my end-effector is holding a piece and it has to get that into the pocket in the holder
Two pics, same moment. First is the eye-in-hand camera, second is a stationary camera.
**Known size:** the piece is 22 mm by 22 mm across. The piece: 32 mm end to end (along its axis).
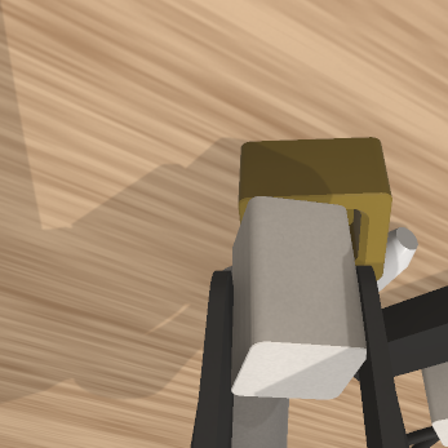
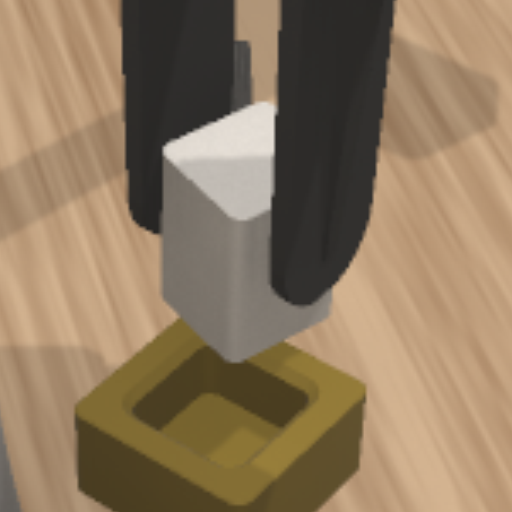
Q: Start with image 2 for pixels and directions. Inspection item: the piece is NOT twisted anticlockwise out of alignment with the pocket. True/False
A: True
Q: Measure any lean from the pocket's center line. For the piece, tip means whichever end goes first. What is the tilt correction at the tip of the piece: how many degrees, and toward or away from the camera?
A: 2.6° toward the camera
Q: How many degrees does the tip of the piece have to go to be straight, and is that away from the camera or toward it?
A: 2.6°, toward the camera
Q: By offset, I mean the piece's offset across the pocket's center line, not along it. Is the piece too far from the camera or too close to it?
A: Too far from the camera, by 16.1 mm.
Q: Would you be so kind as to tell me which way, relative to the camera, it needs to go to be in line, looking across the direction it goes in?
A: Toward the camera
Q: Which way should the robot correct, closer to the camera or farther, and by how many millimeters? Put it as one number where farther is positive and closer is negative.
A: -16.1 mm
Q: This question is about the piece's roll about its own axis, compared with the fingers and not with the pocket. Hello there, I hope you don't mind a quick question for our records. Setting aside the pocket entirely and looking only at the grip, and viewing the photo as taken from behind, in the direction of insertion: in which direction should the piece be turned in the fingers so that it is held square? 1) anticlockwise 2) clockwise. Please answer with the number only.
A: 1
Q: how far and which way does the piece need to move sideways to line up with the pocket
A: 3.6 mm left
